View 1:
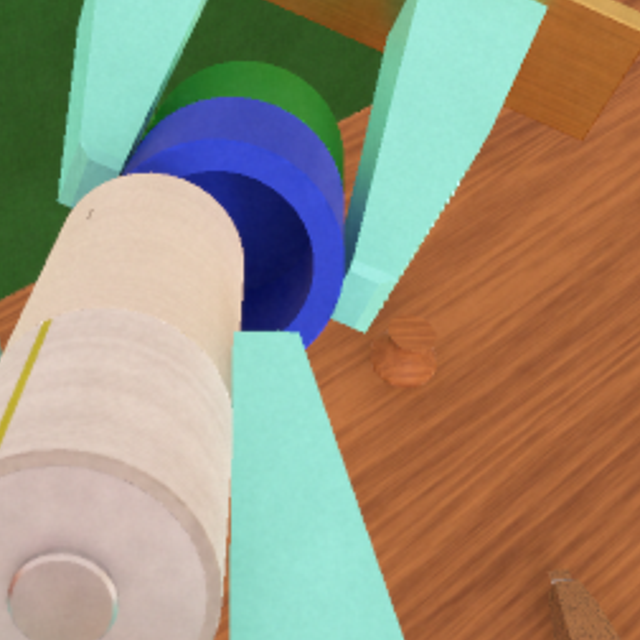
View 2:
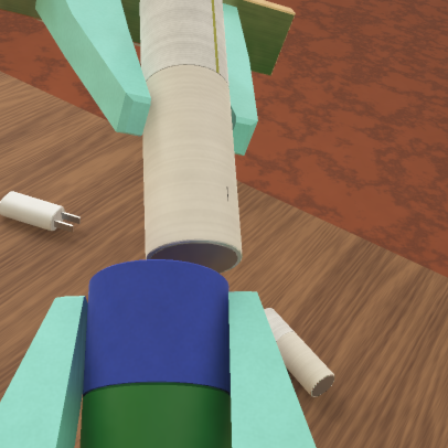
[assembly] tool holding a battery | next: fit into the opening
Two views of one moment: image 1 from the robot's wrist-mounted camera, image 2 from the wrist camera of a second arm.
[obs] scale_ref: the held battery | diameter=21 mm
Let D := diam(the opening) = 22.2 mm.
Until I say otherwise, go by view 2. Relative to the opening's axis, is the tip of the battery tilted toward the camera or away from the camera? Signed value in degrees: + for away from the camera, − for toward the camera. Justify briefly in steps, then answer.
Tip at [194, 261]
50 mm back along its center line: [184, 71]
If it were straight, that would be at [193, 72]
The difference has a component of 1.7 px toward the camera
At about 2.8 px/mm, that's 1.7 / 2.8 = 0.6 mm
Its rear end leans asin(0.6 / 50) = 1° that way, so its tip points away from the camera
=> 1

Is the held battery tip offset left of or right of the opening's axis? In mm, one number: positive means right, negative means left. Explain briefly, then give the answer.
Tip at [194, 261], opening at [159, 286]
Gap along the axis ≈ 6.0 mm
Pushed straight in, it lands at [194, 287]
Its miss has a component of 34.8 px right
Scale that way ≈ 4.72 px/mm
Offset = 34.8 / 4.72 = 7.4 mm
=> 7.4

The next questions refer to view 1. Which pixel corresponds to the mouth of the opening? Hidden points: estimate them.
[218, 264]

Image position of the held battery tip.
[150, 263]

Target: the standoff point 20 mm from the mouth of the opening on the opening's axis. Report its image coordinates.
[202, 325]

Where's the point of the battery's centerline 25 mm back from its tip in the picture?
[129, 345]

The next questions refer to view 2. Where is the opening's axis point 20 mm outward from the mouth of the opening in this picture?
[160, 202]

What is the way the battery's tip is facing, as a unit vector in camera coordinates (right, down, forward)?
[0.06, 0.94, -0.33]

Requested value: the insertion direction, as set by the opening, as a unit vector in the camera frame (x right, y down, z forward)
[0.02, 0.94, -0.34]

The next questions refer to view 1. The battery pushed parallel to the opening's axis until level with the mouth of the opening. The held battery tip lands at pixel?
[156, 246]

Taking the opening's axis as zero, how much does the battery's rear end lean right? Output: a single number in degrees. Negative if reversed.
2
